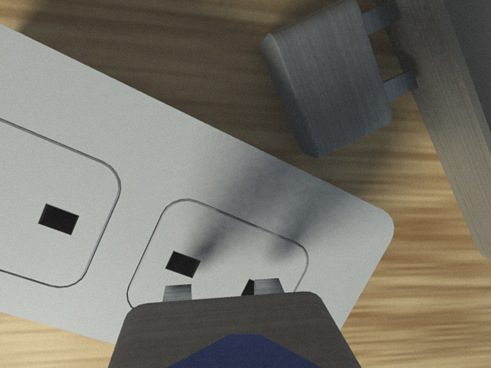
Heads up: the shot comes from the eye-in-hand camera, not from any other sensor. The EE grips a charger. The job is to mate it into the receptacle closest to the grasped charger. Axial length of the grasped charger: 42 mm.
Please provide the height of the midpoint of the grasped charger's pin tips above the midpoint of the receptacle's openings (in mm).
4.9
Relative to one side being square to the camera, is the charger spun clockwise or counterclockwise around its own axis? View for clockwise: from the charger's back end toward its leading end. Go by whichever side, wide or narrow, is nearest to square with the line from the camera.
Clockwise
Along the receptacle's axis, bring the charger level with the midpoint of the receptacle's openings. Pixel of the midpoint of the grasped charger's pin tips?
(221, 277)
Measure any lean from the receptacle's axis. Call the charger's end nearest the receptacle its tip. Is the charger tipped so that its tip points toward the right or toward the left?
Its tip points toward the right.
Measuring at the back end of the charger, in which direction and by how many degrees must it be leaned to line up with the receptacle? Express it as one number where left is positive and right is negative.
-2.0°
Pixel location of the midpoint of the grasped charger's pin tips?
(223, 287)
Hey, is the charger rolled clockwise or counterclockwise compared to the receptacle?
Counterclockwise
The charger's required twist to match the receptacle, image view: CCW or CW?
CW
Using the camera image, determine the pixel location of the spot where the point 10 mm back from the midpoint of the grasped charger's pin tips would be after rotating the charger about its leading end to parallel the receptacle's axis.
(227, 311)
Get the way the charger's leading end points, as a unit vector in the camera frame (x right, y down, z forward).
[-0.13, -0.28, 0.95]
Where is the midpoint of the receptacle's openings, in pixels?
(221, 278)
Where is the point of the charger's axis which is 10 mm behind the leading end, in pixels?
(226, 314)
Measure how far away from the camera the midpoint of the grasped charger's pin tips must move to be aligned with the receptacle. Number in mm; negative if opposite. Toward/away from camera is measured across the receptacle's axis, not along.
0.2
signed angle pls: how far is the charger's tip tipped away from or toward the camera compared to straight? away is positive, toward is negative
-3.4°
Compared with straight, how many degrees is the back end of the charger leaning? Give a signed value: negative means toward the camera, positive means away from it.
+3.4°
